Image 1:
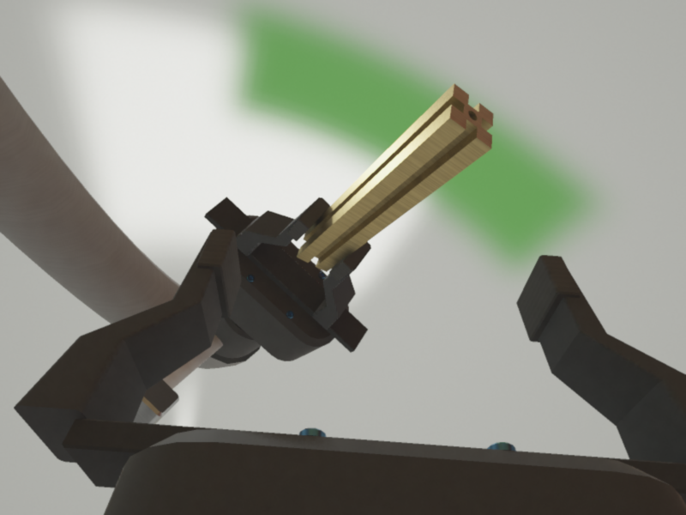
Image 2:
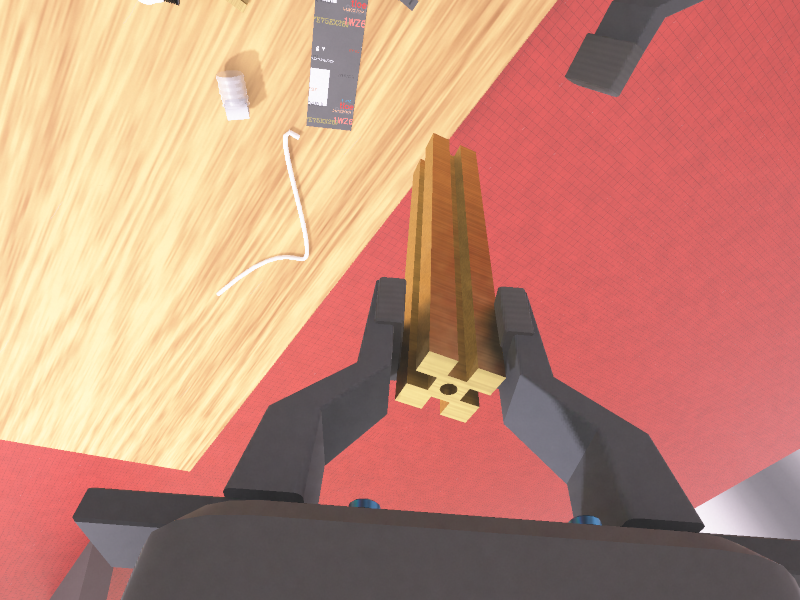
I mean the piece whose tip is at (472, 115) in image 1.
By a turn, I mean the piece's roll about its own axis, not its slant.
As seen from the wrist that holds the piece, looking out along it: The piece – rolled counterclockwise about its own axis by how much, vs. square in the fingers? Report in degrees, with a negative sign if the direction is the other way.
-20
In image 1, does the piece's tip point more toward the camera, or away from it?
Toward
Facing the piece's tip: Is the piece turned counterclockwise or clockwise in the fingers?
Counterclockwise
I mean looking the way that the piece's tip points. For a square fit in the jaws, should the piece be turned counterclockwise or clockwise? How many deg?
20° counterclockwise
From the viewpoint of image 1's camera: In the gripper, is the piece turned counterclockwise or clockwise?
Counterclockwise
